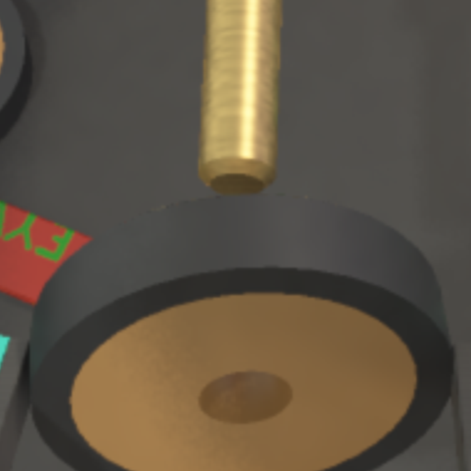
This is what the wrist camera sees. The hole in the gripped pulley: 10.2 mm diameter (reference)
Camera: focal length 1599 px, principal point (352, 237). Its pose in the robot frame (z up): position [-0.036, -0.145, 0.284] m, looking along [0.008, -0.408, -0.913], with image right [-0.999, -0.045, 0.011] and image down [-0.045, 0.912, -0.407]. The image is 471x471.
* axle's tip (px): (236, 185)
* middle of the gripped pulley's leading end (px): (238, 322)
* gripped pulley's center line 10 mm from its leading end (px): (245, 397)
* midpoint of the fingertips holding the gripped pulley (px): (242, 364)
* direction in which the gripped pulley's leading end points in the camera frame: [-0.12, -0.77, 0.62]
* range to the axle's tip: 19.2 cm
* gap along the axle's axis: 19.6 mm
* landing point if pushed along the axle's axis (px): (244, 164)
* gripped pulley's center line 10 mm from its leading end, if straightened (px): (235, 408)
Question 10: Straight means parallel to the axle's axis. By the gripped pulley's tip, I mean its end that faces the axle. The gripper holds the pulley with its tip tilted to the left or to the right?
The tip is tilted to the left.
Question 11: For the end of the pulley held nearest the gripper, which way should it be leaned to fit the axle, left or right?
left
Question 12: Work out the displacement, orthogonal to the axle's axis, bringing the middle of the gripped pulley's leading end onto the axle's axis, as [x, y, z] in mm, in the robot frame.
[1.2, 0.0, -5.4]
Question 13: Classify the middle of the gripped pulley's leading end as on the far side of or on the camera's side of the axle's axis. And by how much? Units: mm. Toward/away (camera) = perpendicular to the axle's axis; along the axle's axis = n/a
camera's side, 5.5 mm
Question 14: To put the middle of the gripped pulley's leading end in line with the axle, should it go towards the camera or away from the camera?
away
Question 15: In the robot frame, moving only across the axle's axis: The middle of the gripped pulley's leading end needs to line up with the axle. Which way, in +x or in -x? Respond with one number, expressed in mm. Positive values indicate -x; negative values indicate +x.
-1.2
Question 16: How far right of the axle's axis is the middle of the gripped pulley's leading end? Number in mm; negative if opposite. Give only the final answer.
0.8
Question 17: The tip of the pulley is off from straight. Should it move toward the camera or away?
toward
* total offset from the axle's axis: 5.6 mm
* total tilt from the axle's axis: 16°
